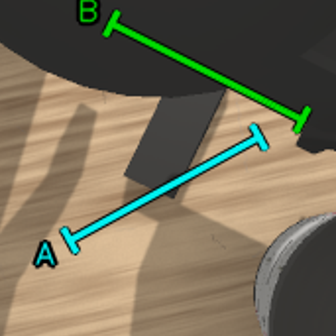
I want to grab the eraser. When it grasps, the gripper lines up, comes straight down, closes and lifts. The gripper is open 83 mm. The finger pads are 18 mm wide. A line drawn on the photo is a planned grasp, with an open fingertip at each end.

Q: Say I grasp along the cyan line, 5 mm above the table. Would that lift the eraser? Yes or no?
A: No
